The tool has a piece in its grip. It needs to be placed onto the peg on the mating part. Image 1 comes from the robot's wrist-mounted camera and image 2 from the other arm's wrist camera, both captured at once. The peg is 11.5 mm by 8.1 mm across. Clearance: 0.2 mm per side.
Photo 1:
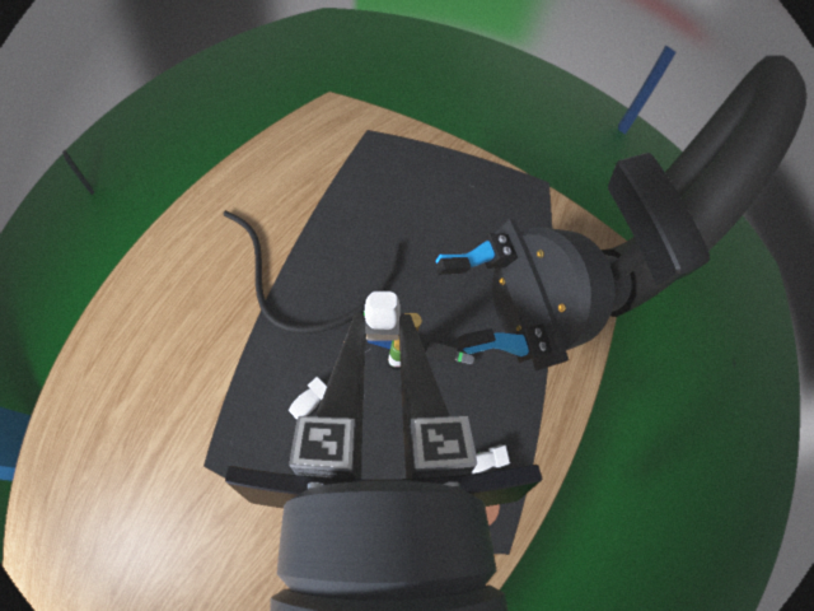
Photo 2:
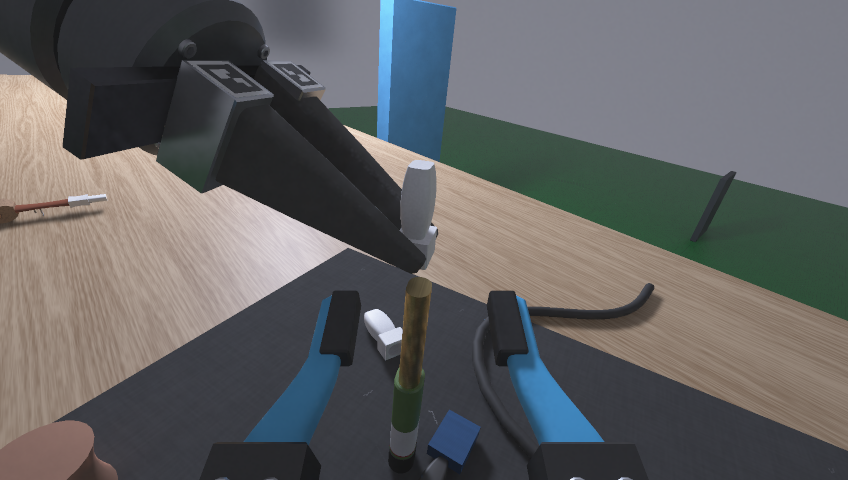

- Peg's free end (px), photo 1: (410, 320)
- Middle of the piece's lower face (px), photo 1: (382, 328)
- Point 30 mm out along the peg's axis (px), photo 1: (418, 294)
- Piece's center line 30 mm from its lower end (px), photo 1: (382, 304)
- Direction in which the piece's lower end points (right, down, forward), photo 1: [-0.08, 0.39, 0.92]
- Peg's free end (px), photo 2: (419, 286)
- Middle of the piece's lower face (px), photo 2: (414, 257)
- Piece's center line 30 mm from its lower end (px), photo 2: (420, 177)
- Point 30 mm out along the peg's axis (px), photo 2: (427, 202)
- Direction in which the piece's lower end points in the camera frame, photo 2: [-0.08, 0.89, 0.45]
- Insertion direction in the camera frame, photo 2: [-0.09, 0.87, 0.48]
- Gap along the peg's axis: 2.0 mm
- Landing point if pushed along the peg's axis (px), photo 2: (413, 261)
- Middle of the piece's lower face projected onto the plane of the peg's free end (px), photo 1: (382, 330)
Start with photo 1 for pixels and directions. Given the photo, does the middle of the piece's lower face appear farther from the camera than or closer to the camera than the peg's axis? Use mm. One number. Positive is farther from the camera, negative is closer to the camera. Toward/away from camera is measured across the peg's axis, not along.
-8.2
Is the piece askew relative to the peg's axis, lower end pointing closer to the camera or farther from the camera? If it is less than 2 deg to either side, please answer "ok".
ok
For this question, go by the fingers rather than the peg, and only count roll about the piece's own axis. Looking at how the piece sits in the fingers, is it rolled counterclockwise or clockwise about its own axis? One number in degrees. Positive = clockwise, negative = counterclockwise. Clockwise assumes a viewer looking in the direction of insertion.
0.0
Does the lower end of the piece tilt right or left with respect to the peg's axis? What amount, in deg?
Right, 1.2 deg
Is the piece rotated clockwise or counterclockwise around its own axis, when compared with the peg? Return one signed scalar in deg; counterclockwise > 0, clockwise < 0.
-2.9
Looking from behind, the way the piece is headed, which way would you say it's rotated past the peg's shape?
Clockwise.
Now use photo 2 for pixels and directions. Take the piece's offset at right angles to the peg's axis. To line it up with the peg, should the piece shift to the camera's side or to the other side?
the camera's side
